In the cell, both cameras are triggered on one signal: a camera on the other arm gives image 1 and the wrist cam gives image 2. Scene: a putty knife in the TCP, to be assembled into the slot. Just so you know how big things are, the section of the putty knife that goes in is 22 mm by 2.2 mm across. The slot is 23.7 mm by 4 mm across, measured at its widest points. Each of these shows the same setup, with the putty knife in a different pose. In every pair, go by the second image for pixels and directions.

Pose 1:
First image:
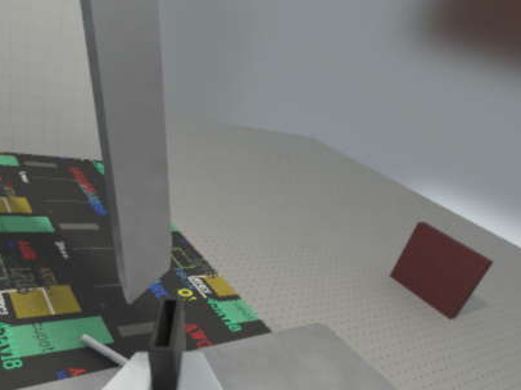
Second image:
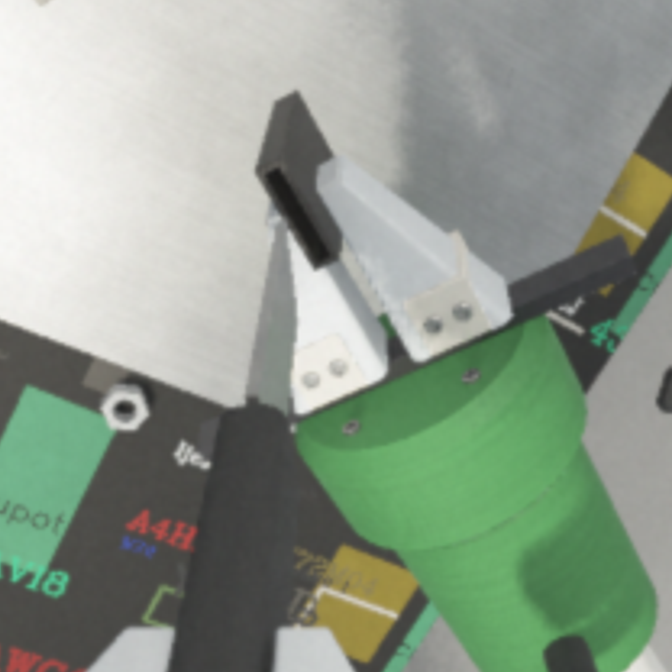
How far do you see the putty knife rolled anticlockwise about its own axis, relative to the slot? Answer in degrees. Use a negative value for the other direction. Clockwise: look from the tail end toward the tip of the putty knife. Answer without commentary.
-23.2

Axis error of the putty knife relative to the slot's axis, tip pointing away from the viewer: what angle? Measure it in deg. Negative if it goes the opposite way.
0.8

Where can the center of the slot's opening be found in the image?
(298, 216)

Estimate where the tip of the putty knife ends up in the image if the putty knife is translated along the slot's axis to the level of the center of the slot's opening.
(294, 234)

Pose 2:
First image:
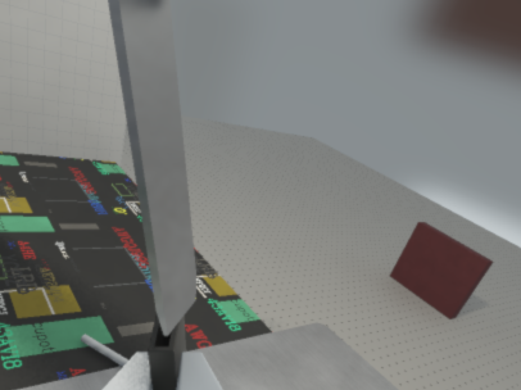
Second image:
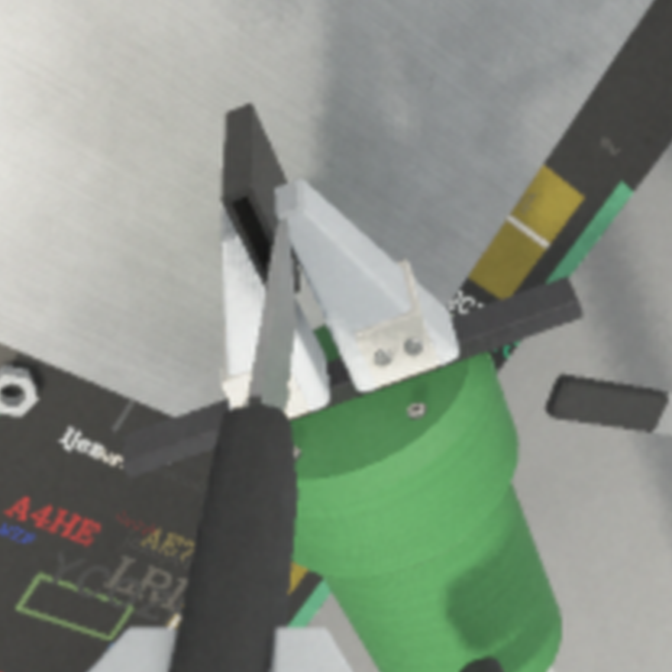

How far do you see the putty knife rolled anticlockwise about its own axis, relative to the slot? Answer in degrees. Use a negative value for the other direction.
-18.1

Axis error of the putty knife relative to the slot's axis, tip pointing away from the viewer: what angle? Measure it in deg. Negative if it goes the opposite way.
3.3

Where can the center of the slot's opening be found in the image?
(261, 246)

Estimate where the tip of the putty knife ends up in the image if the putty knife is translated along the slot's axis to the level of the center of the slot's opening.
(288, 252)

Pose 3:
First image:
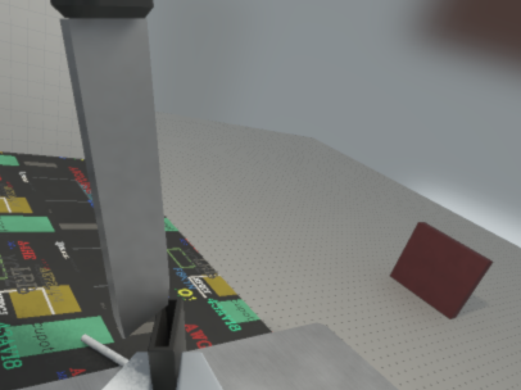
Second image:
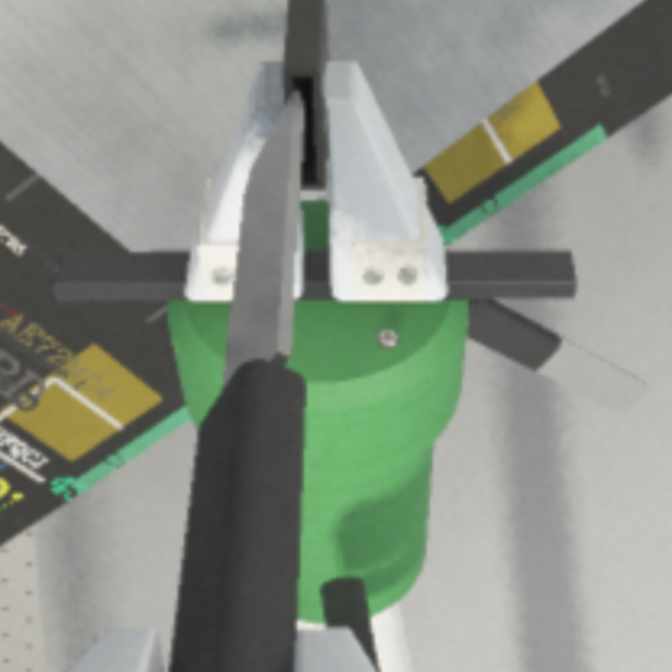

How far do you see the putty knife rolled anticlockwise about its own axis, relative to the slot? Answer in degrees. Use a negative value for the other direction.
-30.2

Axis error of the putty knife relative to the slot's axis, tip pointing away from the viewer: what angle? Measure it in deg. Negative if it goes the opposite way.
0.0

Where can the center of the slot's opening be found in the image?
(305, 132)

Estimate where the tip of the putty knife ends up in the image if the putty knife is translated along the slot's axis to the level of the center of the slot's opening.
(274, 130)

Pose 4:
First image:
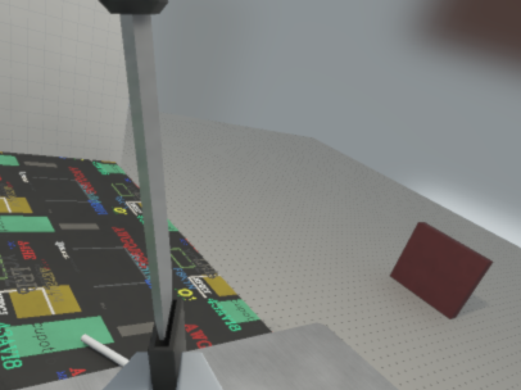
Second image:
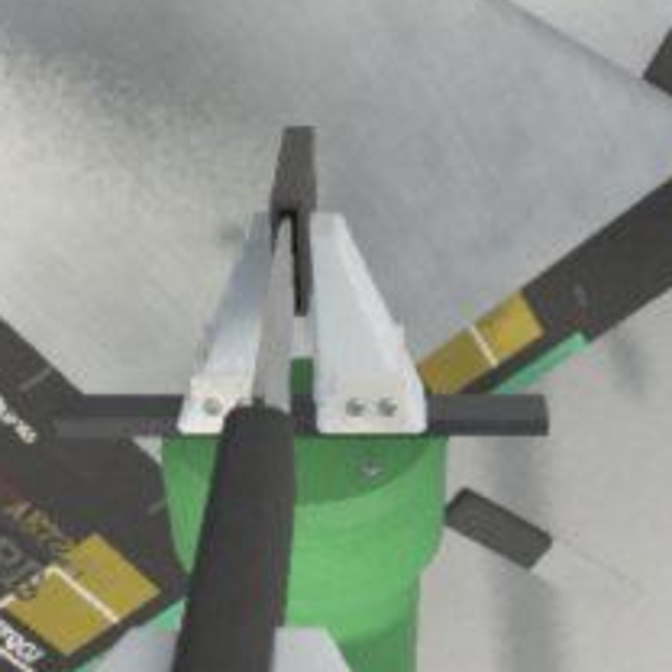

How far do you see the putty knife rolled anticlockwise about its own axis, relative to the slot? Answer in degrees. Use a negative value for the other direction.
0.0

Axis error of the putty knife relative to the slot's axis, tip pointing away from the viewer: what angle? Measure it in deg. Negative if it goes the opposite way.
0.0

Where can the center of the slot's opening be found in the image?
(289, 260)

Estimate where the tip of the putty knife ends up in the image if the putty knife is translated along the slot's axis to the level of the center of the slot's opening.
(289, 260)

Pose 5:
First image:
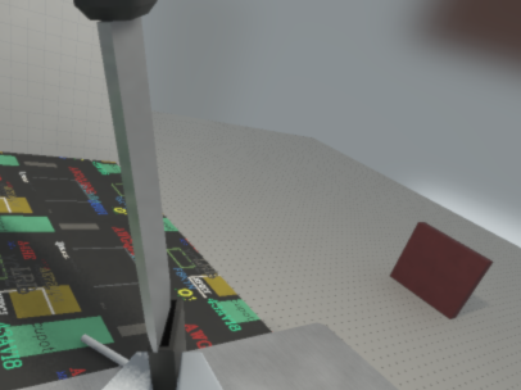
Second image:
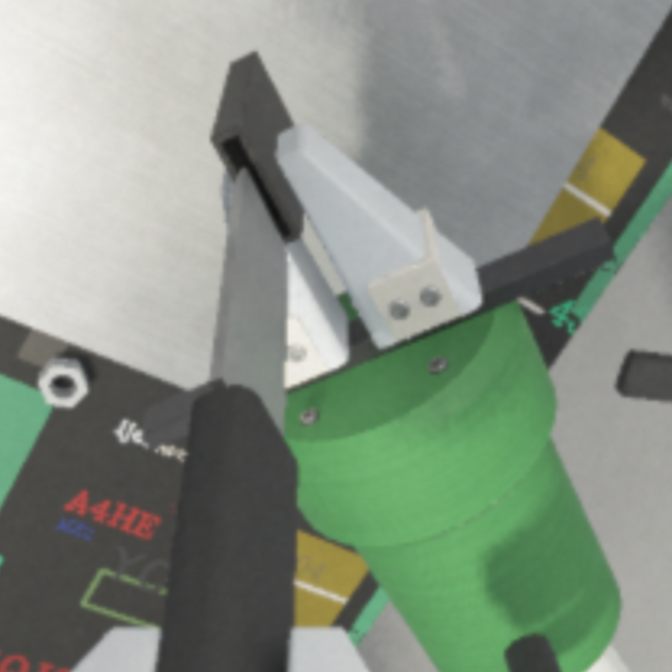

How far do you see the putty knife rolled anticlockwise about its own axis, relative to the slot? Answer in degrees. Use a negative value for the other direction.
-3.6

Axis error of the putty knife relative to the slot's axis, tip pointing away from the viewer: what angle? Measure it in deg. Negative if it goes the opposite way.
-3.2

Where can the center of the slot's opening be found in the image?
(257, 190)

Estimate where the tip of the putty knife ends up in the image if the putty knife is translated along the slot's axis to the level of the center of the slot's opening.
(264, 208)

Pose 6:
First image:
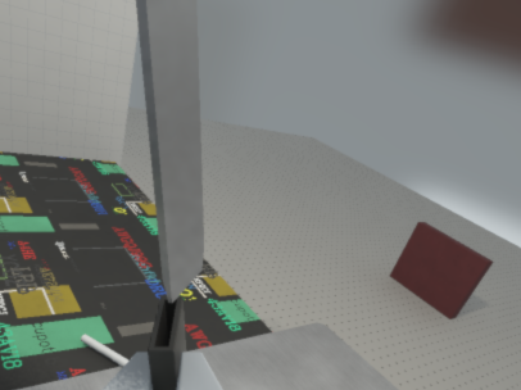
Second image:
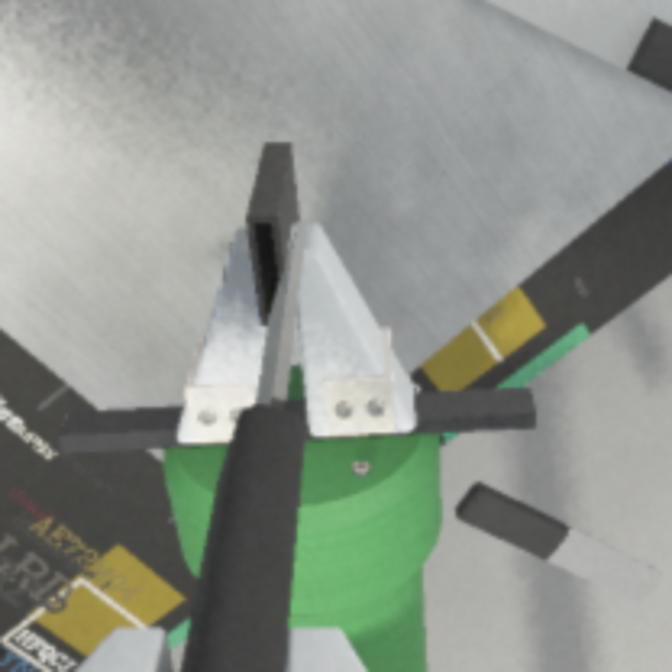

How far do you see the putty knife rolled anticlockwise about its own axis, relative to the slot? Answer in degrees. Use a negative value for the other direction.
-21.8

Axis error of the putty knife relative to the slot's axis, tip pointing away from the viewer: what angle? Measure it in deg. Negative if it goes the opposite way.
0.0

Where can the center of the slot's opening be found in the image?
(269, 273)

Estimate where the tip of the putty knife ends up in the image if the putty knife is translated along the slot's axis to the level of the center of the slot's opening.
(291, 245)
